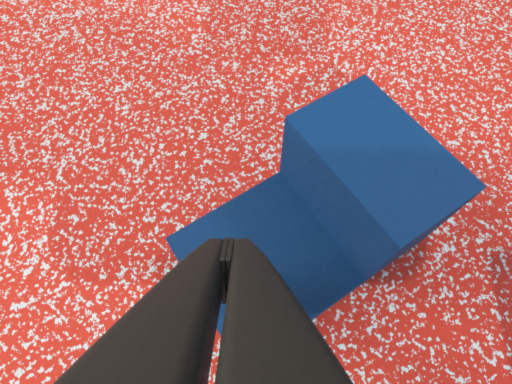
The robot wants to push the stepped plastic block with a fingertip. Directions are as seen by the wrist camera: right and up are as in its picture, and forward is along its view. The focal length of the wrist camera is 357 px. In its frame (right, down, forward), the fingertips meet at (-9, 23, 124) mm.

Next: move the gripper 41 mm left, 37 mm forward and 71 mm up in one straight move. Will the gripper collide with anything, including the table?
No
